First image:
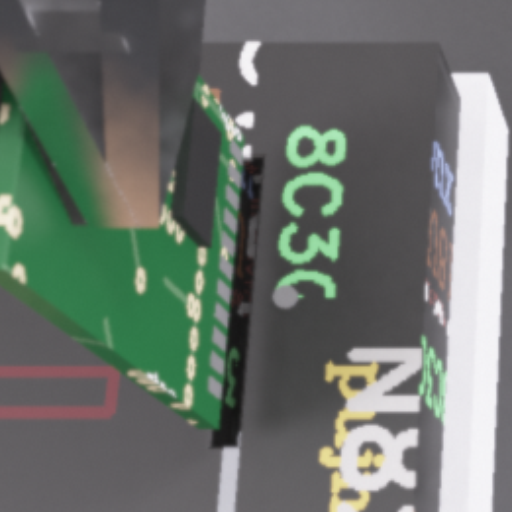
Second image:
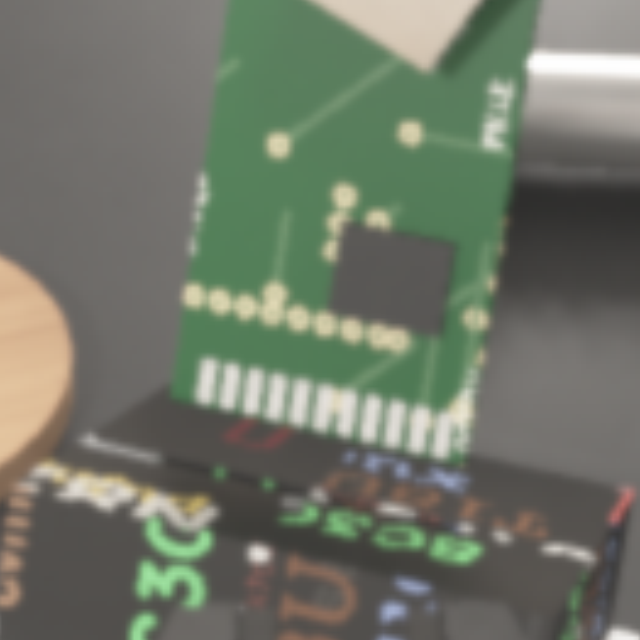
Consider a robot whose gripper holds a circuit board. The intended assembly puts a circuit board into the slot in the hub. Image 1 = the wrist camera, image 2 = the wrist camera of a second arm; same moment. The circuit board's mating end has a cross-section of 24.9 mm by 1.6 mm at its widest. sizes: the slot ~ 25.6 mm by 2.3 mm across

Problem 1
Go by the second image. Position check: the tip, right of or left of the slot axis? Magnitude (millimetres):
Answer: 0.1 mm left
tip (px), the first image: (222, 280)
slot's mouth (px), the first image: (236, 297)
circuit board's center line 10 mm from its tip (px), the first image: (188, 244)
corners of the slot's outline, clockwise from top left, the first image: (236, 156), (262, 156), (237, 446), (209, 446)
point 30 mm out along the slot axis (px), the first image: (124, 181)
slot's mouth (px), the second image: (307, 492)
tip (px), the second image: (316, 430)
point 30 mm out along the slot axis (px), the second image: (363, 131)
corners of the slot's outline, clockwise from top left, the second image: (156, 460), (165, 454), (462, 525), (456, 532)
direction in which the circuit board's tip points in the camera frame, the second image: [-0.14, 0.98, 0.11]
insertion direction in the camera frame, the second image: [-0.15, 0.98, 0.11]
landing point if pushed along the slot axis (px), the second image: (306, 492)
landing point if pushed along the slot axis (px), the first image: (239, 297)
